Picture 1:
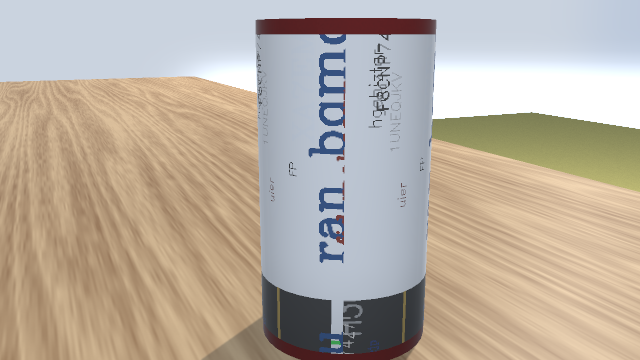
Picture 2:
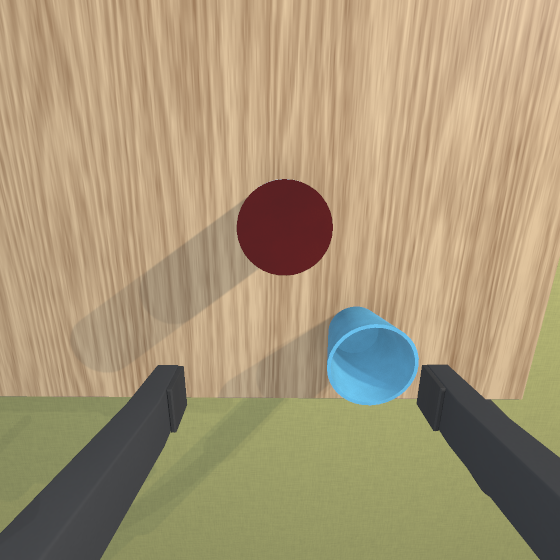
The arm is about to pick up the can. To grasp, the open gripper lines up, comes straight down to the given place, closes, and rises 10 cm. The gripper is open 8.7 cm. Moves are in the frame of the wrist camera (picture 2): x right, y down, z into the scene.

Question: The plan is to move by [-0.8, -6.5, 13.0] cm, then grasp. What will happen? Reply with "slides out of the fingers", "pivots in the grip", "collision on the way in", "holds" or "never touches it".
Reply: holds

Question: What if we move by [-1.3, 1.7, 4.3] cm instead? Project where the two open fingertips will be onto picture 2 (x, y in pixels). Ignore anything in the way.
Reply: [184, 392] and [357, 391]

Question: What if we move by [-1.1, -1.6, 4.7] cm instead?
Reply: [190, 325] and [359, 325]
